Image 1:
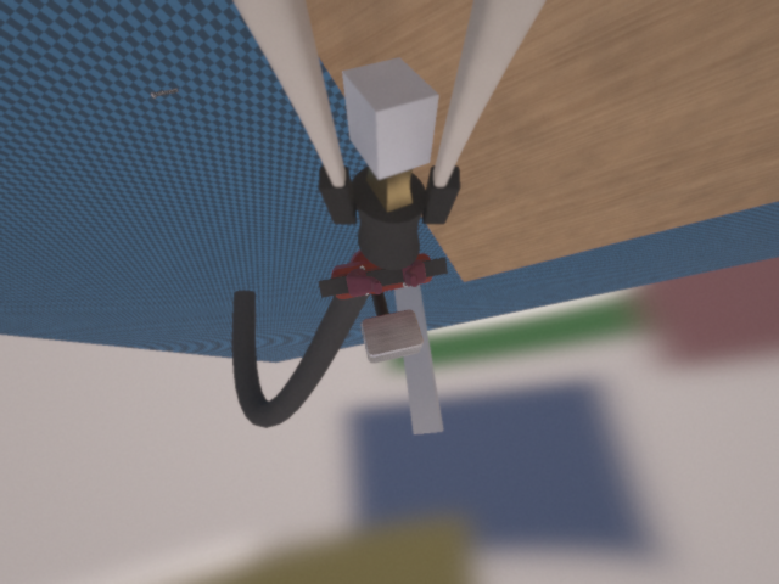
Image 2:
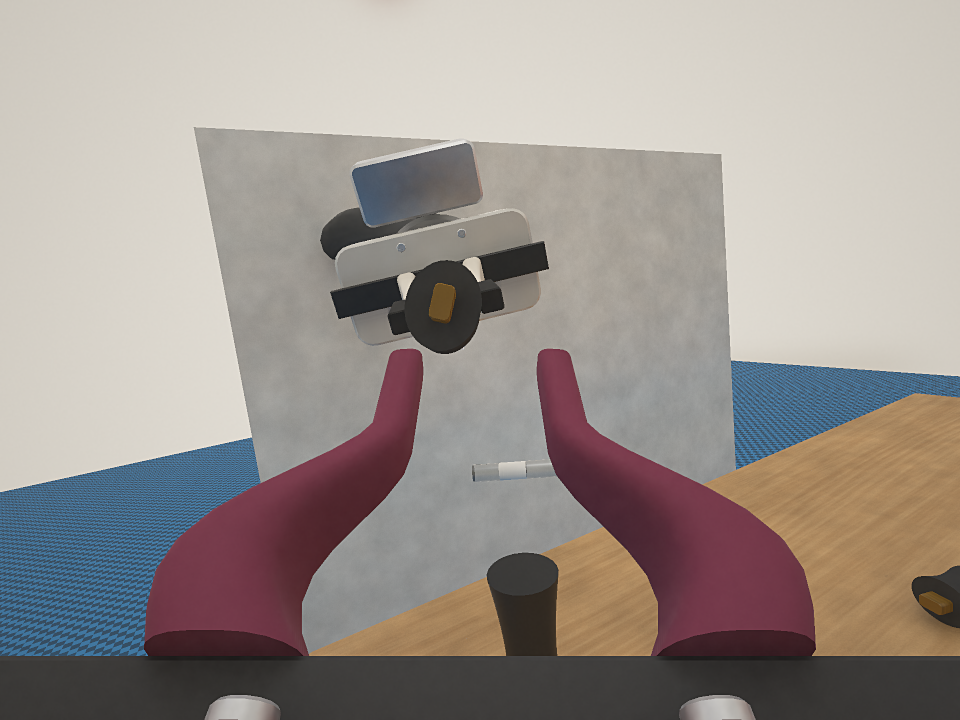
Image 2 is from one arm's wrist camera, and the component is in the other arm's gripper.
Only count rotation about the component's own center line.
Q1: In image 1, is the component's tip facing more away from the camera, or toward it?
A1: Away
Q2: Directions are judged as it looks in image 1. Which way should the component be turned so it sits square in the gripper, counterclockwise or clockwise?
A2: Clockwise
